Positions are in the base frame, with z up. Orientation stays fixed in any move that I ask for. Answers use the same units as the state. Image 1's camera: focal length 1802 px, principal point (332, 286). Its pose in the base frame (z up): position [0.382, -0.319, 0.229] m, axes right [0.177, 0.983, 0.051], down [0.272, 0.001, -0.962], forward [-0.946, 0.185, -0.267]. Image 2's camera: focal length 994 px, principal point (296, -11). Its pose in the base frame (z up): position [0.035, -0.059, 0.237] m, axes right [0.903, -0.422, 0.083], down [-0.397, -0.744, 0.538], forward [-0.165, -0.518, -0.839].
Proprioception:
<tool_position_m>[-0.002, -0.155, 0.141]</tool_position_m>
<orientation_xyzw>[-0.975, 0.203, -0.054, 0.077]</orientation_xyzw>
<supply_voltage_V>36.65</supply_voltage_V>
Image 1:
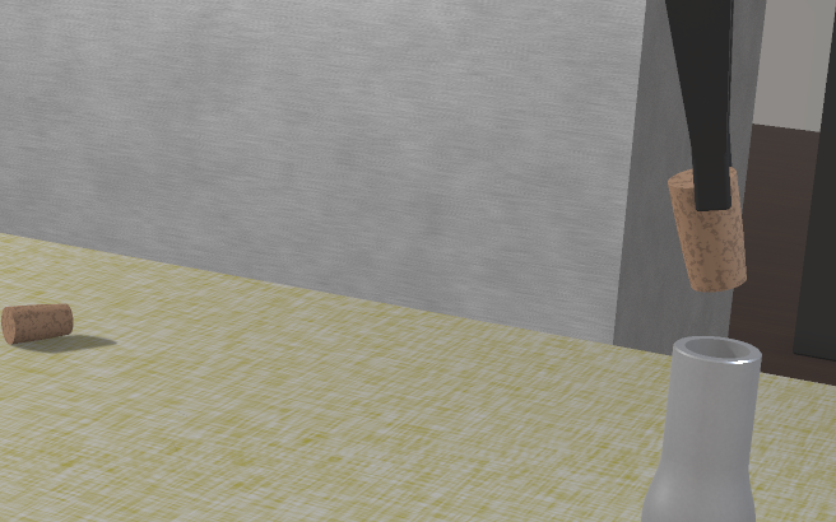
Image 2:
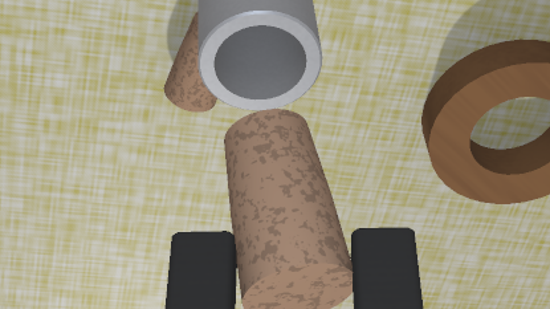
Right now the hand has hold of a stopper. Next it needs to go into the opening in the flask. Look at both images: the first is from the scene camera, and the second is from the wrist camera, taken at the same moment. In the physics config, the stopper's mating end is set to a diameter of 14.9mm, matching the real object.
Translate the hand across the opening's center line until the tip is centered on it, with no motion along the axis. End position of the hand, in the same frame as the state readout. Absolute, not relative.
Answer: [-0.001, -0.154, 0.141]
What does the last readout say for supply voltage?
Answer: 36.65 V
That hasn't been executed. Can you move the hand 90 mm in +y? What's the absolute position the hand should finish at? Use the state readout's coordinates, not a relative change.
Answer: [-0.002, -0.065, 0.141]
